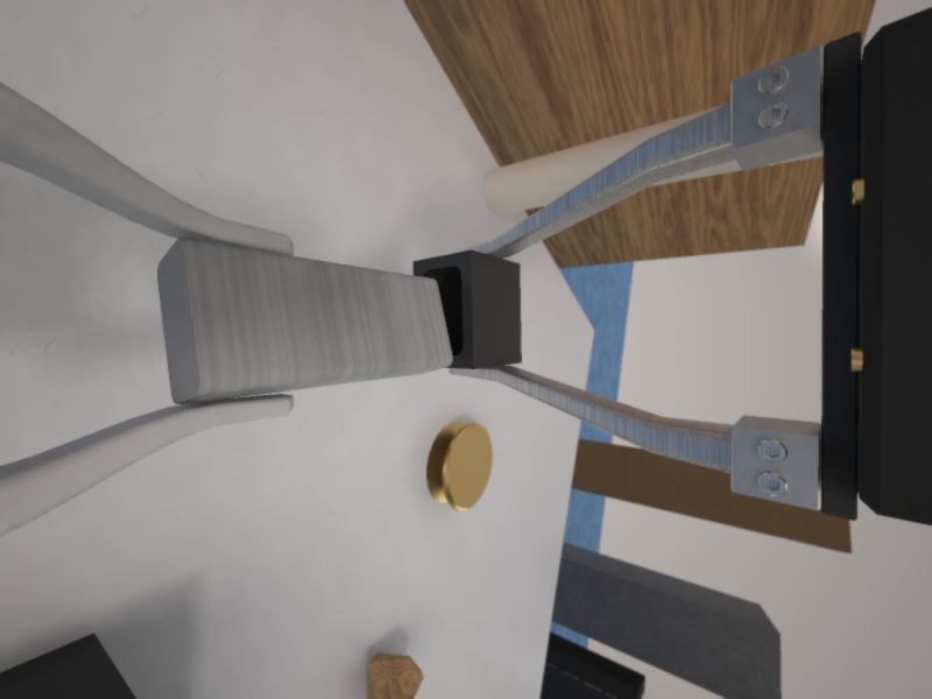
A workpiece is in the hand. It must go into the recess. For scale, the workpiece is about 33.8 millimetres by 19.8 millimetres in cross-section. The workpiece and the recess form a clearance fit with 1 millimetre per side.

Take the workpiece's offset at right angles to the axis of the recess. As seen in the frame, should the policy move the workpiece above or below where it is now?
Above
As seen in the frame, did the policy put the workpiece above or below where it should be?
Below
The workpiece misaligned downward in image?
Yes
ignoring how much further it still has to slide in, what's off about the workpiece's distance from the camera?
it's too close
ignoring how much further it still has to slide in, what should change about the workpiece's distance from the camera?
make it farther
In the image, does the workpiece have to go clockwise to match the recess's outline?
Yes.
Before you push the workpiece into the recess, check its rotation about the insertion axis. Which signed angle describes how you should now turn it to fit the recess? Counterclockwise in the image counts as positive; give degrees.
-14°
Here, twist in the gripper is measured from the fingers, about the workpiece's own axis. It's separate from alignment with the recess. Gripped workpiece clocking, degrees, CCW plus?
+14°
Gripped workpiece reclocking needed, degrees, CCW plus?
-14°
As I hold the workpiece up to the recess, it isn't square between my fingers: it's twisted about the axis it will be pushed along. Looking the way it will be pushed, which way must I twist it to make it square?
Clockwise
